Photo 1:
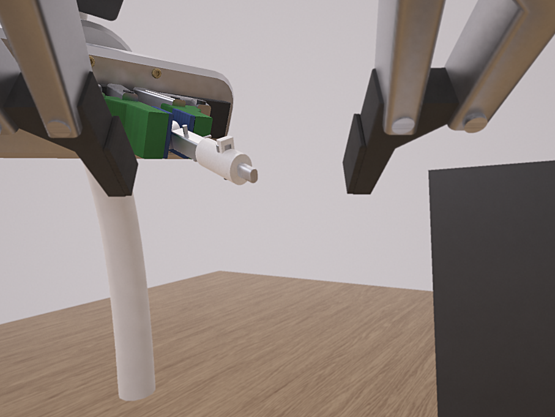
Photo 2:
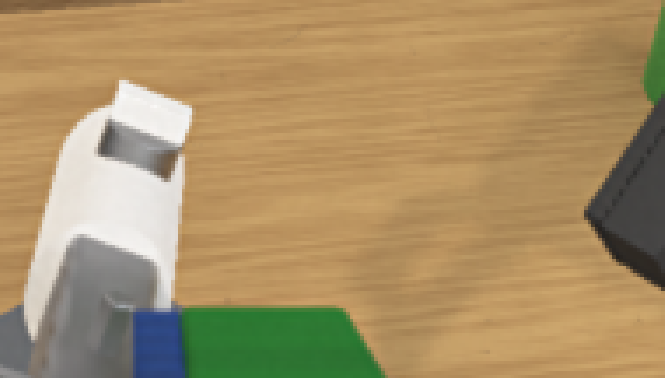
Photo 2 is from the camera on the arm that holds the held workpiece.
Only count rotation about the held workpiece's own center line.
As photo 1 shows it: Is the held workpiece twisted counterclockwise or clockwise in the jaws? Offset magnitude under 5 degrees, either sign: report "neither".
counterclockwise
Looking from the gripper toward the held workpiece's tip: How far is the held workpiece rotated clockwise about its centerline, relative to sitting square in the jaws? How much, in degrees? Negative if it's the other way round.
19
